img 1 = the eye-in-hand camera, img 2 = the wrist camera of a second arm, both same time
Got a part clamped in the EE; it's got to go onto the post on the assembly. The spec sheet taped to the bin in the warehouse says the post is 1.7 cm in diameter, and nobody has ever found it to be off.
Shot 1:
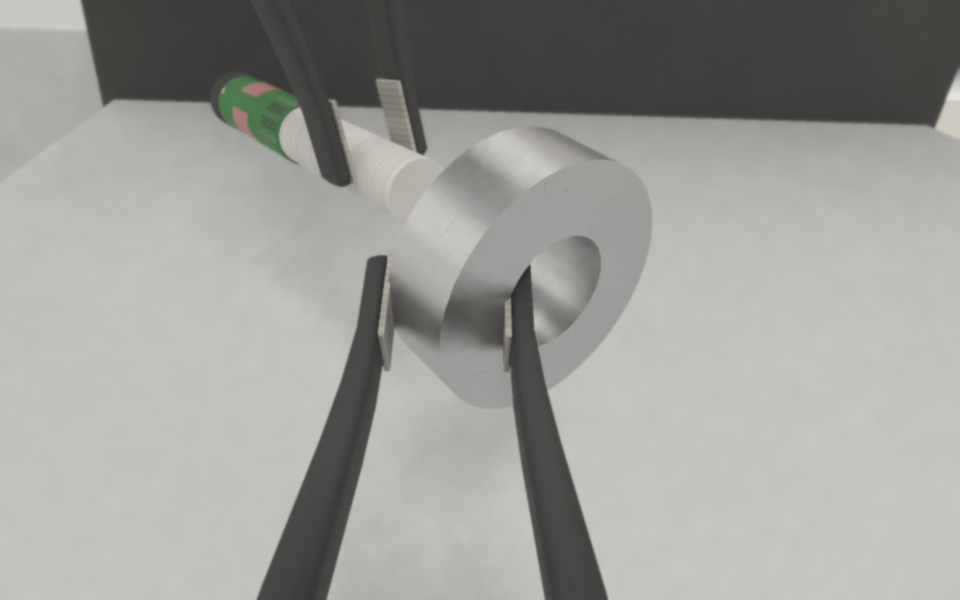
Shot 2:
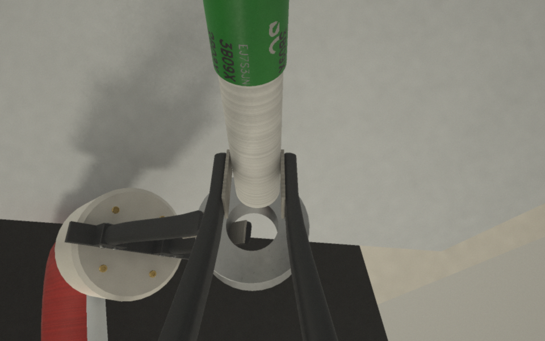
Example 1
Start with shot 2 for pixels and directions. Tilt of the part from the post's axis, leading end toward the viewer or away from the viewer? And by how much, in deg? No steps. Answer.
Toward, 7°
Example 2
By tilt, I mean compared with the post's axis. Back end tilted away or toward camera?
away
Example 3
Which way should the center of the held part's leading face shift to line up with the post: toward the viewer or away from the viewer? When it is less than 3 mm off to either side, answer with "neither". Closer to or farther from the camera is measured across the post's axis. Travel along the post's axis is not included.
neither
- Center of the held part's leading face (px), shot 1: (498,252)
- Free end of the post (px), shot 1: (419,193)
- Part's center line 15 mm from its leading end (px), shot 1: (548,288)
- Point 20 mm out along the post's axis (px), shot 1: (469,219)
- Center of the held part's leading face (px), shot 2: (252,225)
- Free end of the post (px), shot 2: (257,188)
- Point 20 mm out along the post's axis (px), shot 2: (259,212)
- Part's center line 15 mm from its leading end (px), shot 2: (253,234)
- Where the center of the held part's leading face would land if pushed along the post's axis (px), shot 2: (248,185)
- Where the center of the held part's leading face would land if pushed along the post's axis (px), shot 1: (407,203)
